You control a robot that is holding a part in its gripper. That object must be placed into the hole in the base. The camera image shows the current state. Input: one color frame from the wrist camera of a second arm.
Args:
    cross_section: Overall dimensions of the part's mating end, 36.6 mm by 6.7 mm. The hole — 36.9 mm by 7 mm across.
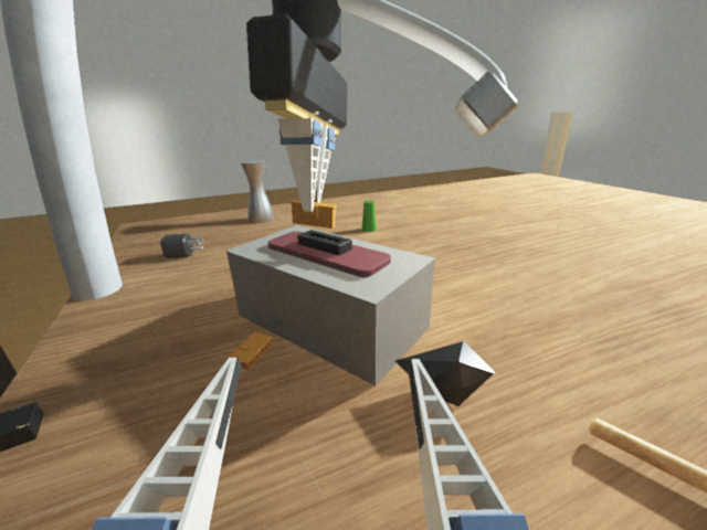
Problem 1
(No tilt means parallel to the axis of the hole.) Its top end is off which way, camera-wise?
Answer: Toward the camera.

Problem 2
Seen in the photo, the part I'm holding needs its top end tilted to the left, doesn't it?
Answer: Yes

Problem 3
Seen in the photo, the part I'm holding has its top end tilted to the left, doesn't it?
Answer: No

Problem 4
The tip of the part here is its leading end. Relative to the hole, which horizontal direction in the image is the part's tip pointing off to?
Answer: Left

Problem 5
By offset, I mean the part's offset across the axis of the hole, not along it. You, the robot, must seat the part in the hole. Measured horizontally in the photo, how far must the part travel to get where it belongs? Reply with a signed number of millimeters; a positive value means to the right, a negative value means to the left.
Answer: +8.1 mm

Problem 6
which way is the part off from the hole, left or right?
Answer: left

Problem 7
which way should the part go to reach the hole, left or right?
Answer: right

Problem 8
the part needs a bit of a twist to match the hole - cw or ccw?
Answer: cw

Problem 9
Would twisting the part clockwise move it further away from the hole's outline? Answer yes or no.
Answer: No
